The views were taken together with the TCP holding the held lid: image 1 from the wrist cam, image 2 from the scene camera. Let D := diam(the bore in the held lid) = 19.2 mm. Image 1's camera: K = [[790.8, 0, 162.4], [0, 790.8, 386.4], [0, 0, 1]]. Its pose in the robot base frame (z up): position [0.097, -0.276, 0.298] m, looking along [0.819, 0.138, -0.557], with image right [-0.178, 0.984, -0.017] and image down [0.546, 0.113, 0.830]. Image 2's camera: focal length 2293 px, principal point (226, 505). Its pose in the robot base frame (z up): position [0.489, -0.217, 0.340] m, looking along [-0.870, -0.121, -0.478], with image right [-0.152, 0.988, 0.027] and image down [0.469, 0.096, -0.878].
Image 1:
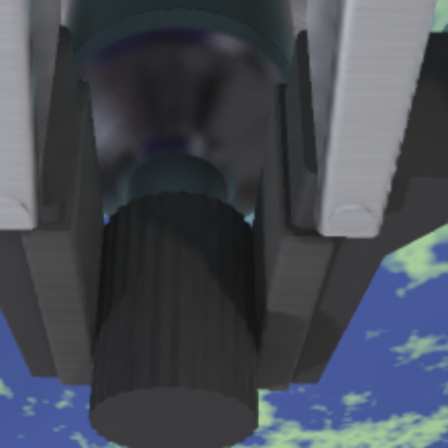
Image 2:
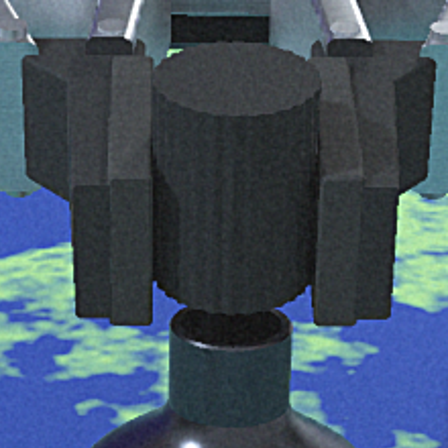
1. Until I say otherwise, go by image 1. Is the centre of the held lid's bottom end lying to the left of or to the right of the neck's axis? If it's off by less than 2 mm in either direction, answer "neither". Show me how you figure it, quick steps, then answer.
Leading end at (178, 240), neck at (176, 246)
Gap along the axis ≈ 5.0 mm
Pushed straight on, it lands at (178, 217)
Its miss has a component of 1.6 px to the right
Scale that way ≈ 6.21 px/mm
Offset = 1.6 / 6.21 = 0.3 mm
Final answer: neither
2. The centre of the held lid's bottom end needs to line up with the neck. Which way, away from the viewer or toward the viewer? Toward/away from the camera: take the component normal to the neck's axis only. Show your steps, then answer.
Image 1: leading end at (178, 240), neck at (176, 246)
Image 2: leading end at (232, 272), neck at (231, 322)
Let g be the gap along the axis, d the offset away from image 1's camera, and s the offset to the right in image 1
s ≈ 0.3 mm
In image 1 it looks -0.9 mm out along the axis: 0.72 g + 0.69 d = -0.9
In image 2 it looks 7.2 mm out along the axis: 0.91 g - 0.41 d + 0.02 s = 7.2
Solving: g = 5.0 mm, d = -6.5 mm
Final answer: away
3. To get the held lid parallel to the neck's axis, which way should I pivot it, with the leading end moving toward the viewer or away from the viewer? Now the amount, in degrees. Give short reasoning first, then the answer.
Leading end at (178, 240)
30 mm back along its center line: (173, 419)
If it were straight, that would be at (176, 405)
The difference has a component of 15.7 px away from the viewer
At about 3.93 px/mm, that's 15.7 / 3.93 = 4.0 mm
Its rear end leans asin(4.0 / 30) = 8° that way, so its leading end points toward the viewer
Final answer: 8° away
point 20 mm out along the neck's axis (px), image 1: (175, 344)
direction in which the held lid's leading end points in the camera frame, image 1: [0.03, -0.90, 0.44]
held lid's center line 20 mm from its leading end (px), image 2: (235, 148)
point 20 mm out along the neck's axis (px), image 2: (235, 190)
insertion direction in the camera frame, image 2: [-0.03, 0.88, 0.48]
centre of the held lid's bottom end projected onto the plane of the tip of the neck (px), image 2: (231, 304)
